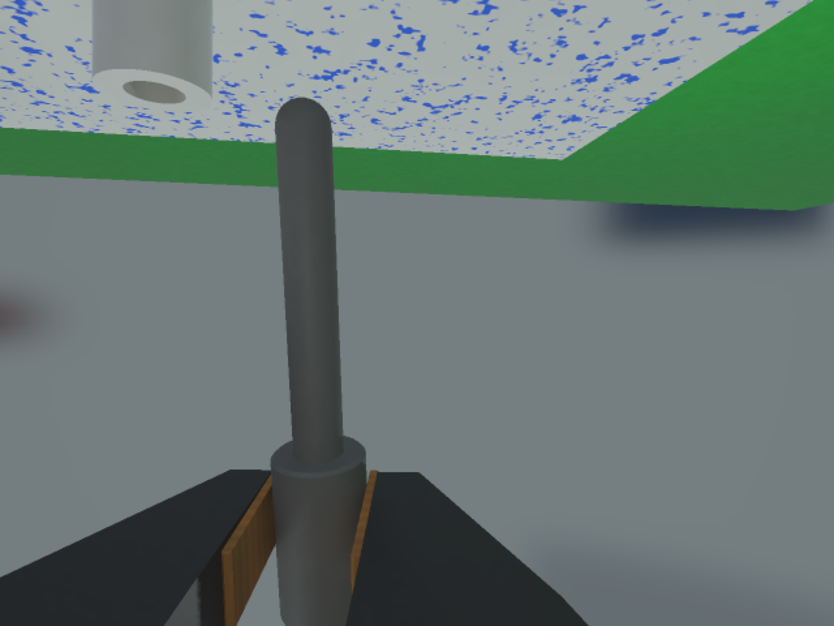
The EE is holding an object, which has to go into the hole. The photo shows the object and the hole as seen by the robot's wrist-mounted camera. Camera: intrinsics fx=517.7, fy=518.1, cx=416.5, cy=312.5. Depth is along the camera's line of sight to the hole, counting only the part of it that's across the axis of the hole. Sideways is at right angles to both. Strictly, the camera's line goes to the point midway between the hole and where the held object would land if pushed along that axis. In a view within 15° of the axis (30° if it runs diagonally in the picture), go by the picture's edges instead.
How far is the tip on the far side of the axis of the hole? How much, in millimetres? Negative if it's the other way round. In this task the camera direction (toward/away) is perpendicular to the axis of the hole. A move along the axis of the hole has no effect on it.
-9.2
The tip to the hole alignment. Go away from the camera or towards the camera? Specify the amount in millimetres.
away, 9.2 mm
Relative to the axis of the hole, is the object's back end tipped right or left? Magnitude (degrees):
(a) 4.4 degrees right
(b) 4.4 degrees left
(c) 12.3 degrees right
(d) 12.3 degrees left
a
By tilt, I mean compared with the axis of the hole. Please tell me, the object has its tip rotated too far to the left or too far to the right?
Too far to the left.
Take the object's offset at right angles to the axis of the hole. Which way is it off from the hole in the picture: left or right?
Right
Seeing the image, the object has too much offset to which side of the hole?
The right
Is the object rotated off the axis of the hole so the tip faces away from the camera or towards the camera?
towards
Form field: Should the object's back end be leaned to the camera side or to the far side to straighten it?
The back end should be leaned 8.3° to the camera side.
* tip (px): (302, 98)
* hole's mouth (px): (155, 92)
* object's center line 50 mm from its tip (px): (318, 450)
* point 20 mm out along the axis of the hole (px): (154, 239)
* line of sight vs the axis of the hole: 70.6 degrees
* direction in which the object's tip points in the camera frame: [-0.01, -0.98, -0.18]
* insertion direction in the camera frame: [0.01, -1.00, -0.02]
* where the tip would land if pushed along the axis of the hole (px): (302, 88)
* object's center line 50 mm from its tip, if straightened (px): (298, 473)
